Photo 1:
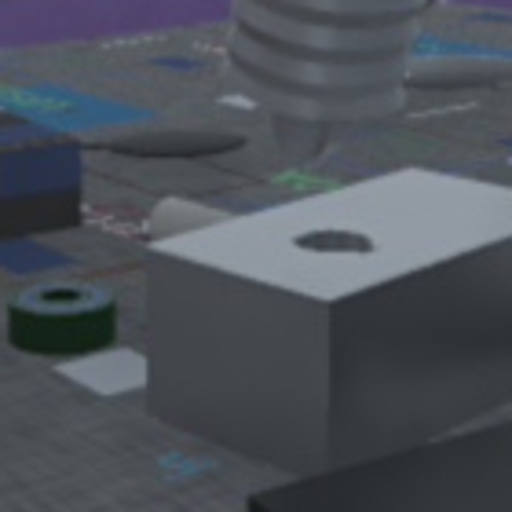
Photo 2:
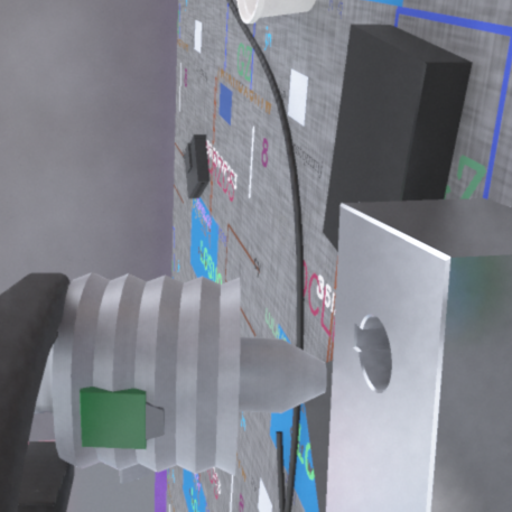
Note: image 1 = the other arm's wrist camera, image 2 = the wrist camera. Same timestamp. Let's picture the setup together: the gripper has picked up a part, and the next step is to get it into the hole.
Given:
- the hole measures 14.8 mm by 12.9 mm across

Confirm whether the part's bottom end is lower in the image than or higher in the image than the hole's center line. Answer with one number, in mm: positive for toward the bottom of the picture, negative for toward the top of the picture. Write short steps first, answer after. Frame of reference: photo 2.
Tip at (324, 377), hole at (374, 353)
Gap along the axis ≈ 12.1 mm
Pushed straight in, it lands at (394, 371)
Its miss has a component of 19.8 px toward the bottom of the picture
Scale that way ≈ 6.05 px/mm
Offset = 19.8 / 6.05 = 3.3 mm
=> 3.3
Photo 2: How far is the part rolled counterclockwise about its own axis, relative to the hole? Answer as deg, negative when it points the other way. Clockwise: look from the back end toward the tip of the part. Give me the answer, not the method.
-8
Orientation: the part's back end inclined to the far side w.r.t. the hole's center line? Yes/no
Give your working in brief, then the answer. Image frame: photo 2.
If it were straight, the part would be seen about 70° from end-on
It's seen about 82° from end-on
Its back end leans 82 - 70 = 12° to the far side, so its tip points to the near side
=> Yes
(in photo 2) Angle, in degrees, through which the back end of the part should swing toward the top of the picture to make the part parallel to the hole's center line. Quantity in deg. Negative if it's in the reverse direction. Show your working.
Tip at (324, 377)
30 mm back along its center line: (139, 370)
If it were straight, that would be at (140, 392)
The difference has a component of 21.9 px toward the top of the picture
At about 6.46 px/mm, that's 21.9 / 6.46 = 3.4 mm
Its back end leans asin(3.4 / 30) = 7° that way, so its tip points toward the bottom of the picture
=> -7
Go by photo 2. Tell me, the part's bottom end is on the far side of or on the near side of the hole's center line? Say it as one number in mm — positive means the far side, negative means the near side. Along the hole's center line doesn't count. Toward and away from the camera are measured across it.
-7.0
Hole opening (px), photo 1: (331, 240)
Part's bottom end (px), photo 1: (297, 162)
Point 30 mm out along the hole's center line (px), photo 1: (333, 64)
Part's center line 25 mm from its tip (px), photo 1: (323, 25)
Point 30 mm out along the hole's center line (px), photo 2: (206, 366)
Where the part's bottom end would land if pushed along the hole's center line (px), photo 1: (297, 231)
